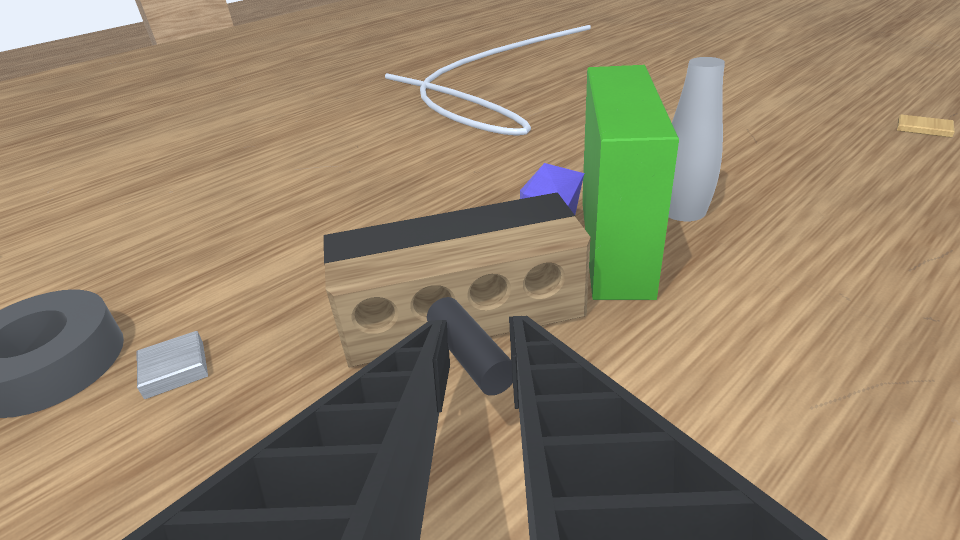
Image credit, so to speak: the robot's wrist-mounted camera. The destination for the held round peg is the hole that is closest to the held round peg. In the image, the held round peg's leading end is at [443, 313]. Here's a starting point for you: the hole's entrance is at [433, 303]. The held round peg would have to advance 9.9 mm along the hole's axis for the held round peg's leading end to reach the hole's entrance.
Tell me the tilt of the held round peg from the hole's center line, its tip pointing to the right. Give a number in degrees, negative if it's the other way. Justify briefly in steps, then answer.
Tip at [443, 313]
30 mm back along its center line: [490, 368]
If it were straight, that would be at [463, 380]
The difference has a component of 30.0 px to the right
At about 3.63 px/mm, that's 30.0 / 3.63 = 8.3 mm
Its back end leans asin(8.3 / 30) = 16° that way, so its tip points to the left
Final answer: -16
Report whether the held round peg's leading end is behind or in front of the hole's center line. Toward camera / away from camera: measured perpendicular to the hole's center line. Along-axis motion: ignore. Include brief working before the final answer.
Tip at [443, 313], hole at [433, 303]
Gap along the axis ≈ 9.9 mm
Pushed straight in, it lands at [437, 294]
Its miss has a component of 7.7 px toward the viewer
Scale that way ≈ 2.37 px/mm
Offset = 7.7 / 2.37 = 3.2 mm
Final answer: in front
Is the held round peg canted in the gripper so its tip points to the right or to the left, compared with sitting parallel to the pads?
left
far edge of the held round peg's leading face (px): [447, 326]
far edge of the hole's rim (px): [437, 318]
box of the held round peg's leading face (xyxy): [426, 297, 459, 328]
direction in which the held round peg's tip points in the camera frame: [-0.48, -0.46, 0.75]
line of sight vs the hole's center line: 39°
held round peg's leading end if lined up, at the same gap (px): [438, 322]
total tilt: 16°
